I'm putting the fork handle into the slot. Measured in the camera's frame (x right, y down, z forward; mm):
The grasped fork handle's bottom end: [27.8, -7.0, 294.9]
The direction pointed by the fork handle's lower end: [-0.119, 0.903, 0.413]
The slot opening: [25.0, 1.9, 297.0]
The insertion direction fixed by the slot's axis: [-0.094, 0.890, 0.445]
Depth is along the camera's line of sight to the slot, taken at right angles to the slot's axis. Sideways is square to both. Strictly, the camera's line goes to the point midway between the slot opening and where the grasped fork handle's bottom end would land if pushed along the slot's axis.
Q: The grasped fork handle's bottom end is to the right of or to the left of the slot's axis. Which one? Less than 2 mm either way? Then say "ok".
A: ok

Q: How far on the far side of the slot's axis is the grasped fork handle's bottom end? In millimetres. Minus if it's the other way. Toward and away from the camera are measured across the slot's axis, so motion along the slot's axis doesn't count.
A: +2

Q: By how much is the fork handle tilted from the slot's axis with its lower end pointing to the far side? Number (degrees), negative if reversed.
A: -2

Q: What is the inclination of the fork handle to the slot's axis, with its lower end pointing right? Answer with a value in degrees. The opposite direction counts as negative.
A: -1
